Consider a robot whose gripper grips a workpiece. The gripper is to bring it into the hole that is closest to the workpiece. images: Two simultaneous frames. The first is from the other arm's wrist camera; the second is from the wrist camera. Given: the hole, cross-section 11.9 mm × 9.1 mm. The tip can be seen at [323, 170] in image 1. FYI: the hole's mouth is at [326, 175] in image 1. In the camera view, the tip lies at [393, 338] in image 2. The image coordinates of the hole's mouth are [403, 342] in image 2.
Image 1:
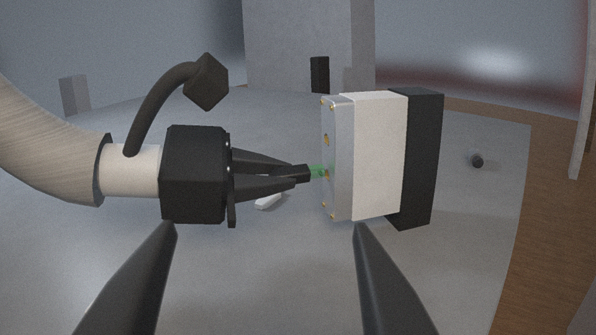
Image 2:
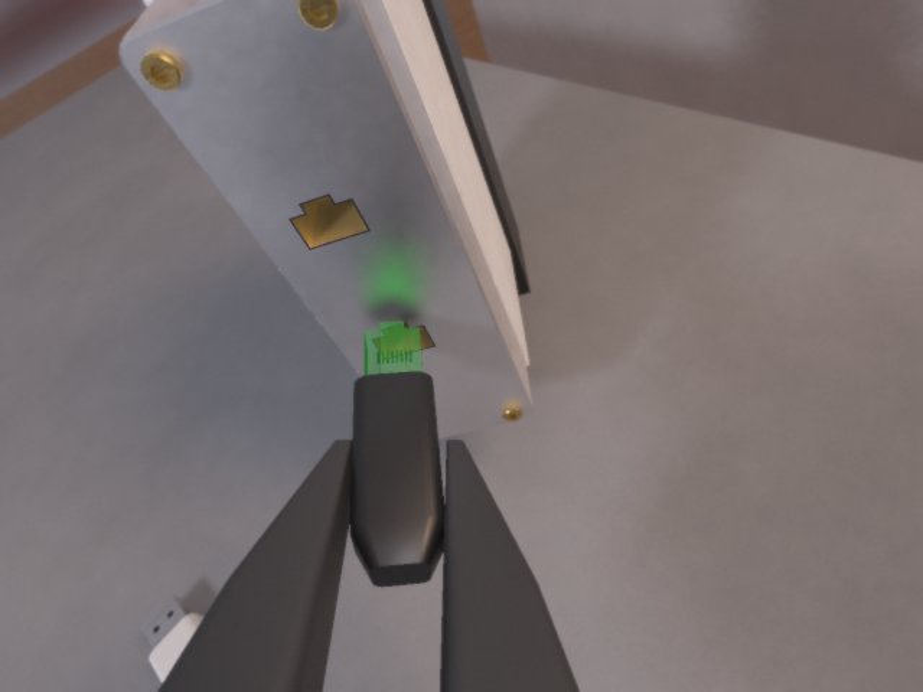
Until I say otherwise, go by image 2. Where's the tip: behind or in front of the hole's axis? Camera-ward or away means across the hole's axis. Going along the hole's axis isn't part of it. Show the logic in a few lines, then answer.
Image 2: tip at [393, 338], hole at [403, 342]
Image 1: tip at [323, 170], hole at [326, 175]
Let g be the gap along the axis, d the offset away from image 2's camera, and s the offset to the right in image 2
s ≈ -2.4 mm
In image 2 it looks -0.8 mm out along the axis: 0.75 g + 0.67 d + 0.01 s = -0.8
In image 1 it looks -5.2 mm across the axis (down is positive): 0.66 d + 0.75 s = -5.2
Solving: g = 3.6 mm, d = -5.2 mm
Answer: In front

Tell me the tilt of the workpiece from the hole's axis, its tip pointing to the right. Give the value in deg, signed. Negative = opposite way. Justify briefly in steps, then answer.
Tip at [393, 338]
50 mm back along its center line: [400, 565]
If it were straight, that would be at [387, 570]
The difference has a component of 13.0 px to the right
At about 6.32 px/mm, that's 13.0 / 6.32 = 2.1 mm
Its back end leans asin(2.1 / 50) = 2° that way, so its tip points to the left
Answer: -2

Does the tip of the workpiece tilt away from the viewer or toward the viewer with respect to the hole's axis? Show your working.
If it were straight, the workpiece would be seen about 48° from end-on
It's seen about 46° from end-on
Its back end leans 48 - 46 = 2° toward the viewer, so its tip points away from the viewer
Answer: Away

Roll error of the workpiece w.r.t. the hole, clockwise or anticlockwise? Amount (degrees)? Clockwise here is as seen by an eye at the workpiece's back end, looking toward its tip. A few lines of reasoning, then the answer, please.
Across its tip, its midline runs from [366, 340] to [420, 337]
Matched to the hole, that would run from [368, 346] to [418, 331]
So it's rolled about 19° clockwise
Answer: 19° clockwise
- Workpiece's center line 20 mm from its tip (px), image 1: [303, 173]
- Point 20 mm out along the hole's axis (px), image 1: [306, 178]
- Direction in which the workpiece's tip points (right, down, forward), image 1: [0.95, -0.14, 0.26]
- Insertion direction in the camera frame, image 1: [0.97, -0.14, 0.21]
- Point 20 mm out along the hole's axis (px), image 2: [403, 415]
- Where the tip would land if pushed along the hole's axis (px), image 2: [393, 326]
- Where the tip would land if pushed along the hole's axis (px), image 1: [326, 169]

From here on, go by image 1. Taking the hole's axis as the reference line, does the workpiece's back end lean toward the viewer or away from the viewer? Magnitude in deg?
3° toward
